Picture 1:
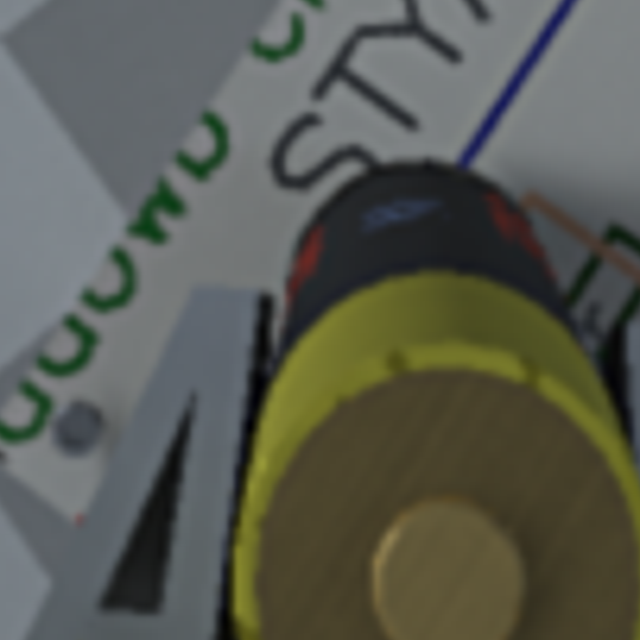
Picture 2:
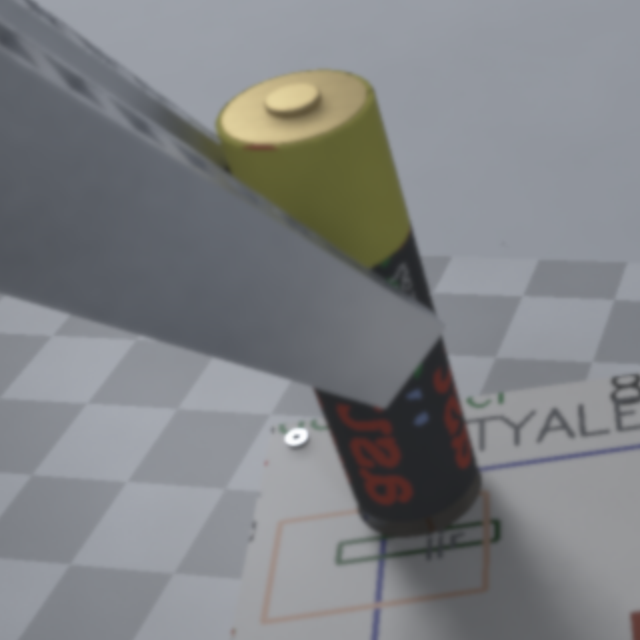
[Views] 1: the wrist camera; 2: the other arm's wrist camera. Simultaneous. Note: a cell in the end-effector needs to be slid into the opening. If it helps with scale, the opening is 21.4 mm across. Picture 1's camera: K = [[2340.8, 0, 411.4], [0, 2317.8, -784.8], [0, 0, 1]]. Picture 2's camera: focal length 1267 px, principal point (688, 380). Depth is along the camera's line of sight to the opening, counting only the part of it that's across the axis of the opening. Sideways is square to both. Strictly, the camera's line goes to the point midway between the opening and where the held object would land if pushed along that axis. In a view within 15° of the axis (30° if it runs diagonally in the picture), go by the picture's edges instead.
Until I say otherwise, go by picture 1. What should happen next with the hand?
It's lined up and straight, so push it straight in.
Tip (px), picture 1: (422, 309)
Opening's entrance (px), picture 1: (419, 302)
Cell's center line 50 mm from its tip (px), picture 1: (438, 473)
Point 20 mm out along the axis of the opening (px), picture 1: (423, 354)
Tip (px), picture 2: (415, 477)
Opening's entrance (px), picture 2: (419, 490)
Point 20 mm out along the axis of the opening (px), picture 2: (390, 403)
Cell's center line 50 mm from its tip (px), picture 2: (335, 231)
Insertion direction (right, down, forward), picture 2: [0.09, 0.75, 0.66]
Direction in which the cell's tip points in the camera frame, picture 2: [0.09, 0.75, 0.66]
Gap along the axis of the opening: 3.3 mm
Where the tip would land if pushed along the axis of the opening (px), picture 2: (419, 490)
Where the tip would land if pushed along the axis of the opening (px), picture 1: (421, 302)
